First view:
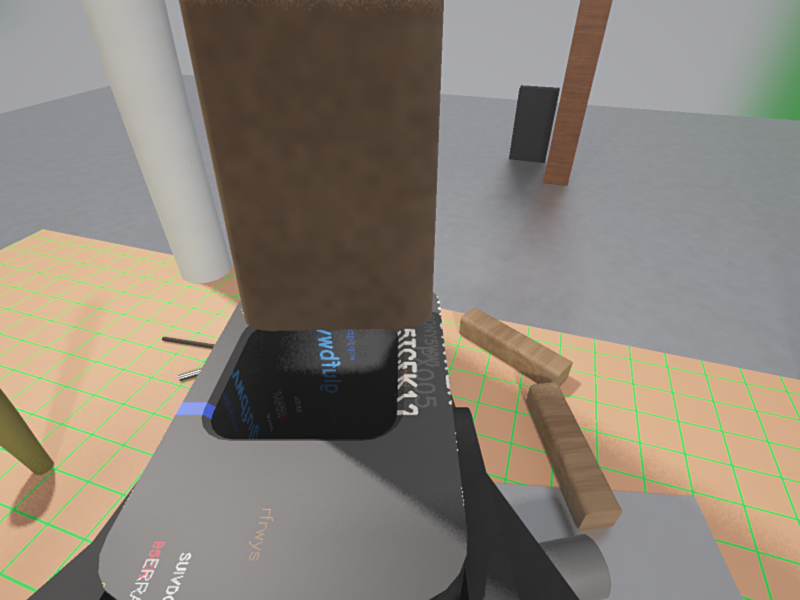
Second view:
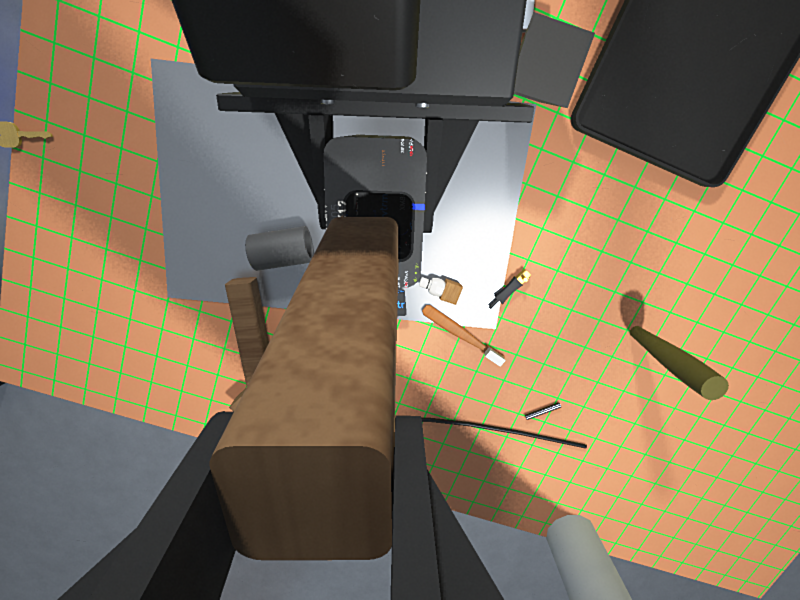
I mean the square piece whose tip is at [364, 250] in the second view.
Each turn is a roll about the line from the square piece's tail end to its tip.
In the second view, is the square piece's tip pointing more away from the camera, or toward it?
away
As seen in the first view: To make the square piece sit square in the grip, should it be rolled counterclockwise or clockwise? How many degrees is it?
clockwise, 2 degrees
